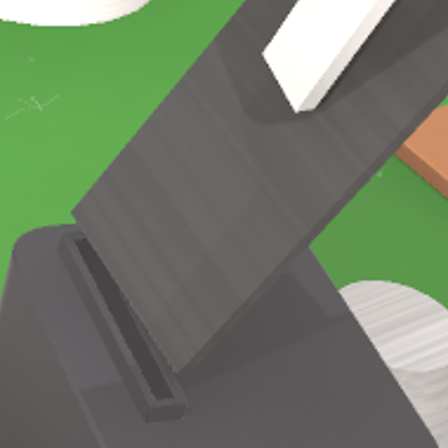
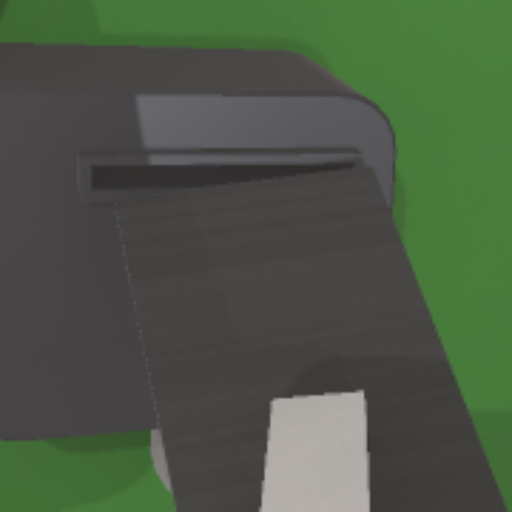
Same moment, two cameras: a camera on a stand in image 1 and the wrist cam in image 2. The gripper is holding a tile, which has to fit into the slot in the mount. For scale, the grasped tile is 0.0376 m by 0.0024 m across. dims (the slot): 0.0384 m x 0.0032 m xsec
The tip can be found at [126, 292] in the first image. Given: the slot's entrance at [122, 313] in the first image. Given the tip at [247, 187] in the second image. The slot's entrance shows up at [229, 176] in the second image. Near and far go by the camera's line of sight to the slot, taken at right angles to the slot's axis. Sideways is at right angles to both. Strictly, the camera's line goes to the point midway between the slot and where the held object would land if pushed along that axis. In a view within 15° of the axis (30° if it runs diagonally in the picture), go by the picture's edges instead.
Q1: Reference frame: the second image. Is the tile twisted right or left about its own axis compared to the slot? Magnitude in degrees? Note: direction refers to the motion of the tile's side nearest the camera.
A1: left, 8 deg
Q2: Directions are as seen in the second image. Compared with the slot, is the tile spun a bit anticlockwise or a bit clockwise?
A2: anticlockwise
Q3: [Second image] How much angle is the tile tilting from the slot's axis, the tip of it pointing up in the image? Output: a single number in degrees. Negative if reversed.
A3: 25
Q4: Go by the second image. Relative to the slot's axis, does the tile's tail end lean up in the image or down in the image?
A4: down
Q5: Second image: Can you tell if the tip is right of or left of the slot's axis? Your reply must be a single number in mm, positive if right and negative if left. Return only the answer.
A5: 2
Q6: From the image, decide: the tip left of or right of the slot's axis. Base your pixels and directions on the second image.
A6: right
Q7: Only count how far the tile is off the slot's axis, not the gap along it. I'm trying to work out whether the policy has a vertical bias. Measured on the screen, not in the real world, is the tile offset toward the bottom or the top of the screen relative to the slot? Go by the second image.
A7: Bottom
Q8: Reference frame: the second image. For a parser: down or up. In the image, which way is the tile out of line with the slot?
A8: down
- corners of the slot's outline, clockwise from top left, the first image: [73, 237], [91, 236], [175, 396], [156, 398]
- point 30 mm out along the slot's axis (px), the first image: [163, 173]
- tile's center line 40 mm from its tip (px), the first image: [282, 112]
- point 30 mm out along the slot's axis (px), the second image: [280, 239]
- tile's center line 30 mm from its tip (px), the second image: [291, 336]
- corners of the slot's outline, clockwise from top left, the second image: [92, 167], [354, 164], [353, 185], [93, 189]
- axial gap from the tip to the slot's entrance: 3 mm
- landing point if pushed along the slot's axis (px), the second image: [242, 181]
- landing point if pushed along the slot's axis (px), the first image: [122, 305]
